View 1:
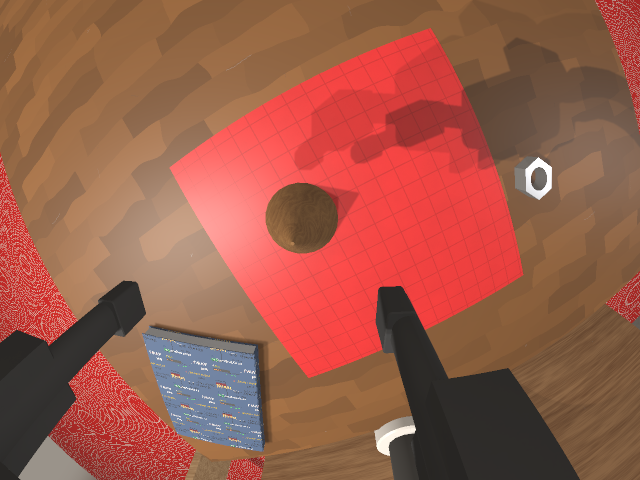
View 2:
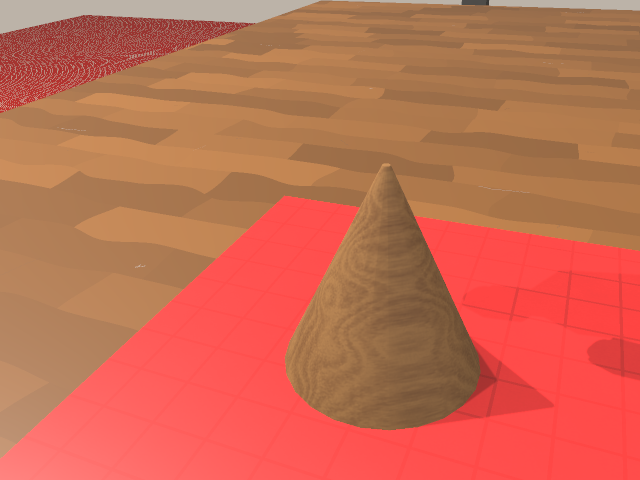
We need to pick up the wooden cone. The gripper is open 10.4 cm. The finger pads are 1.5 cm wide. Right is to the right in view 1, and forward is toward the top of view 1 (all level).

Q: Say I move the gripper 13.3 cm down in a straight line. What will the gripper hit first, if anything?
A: Nothing
